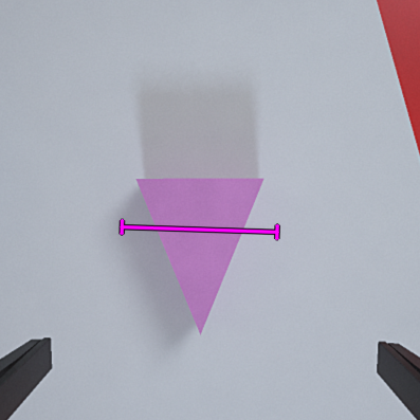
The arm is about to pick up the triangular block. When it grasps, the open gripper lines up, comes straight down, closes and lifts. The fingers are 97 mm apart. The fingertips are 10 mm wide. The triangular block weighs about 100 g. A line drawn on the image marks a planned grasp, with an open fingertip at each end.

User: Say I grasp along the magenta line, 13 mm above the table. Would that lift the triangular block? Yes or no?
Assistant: Yes
